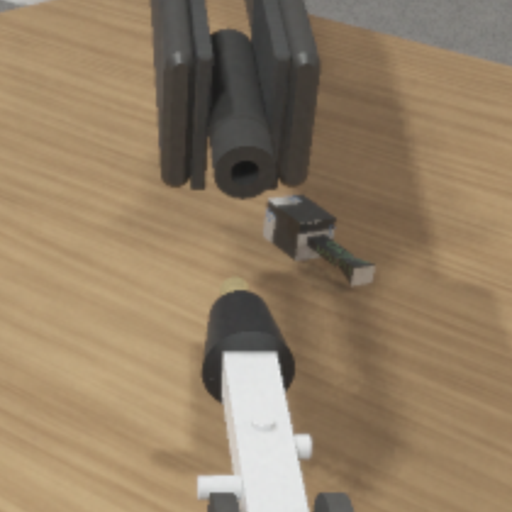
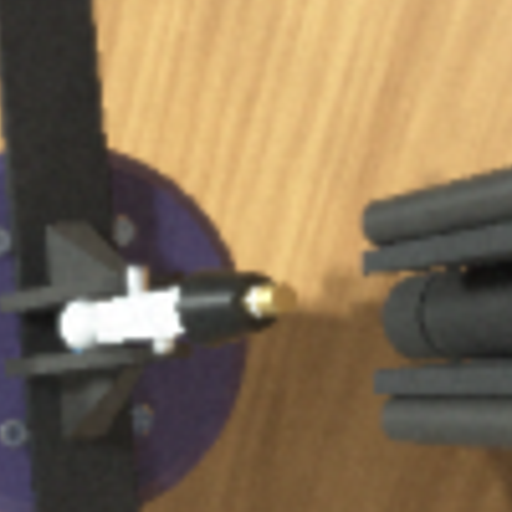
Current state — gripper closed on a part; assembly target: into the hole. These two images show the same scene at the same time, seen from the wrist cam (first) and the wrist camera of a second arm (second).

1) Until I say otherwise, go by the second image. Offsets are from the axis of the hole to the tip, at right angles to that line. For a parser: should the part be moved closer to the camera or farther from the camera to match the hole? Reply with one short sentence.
It should be moved farther from the camera.

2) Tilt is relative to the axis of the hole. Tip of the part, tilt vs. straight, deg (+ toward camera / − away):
-8°

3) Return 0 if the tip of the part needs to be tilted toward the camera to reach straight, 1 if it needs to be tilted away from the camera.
0

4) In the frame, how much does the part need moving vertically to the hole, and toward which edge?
4 mm, toward the bottom edge

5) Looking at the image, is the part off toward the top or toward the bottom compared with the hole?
It's off toward the top of the image.
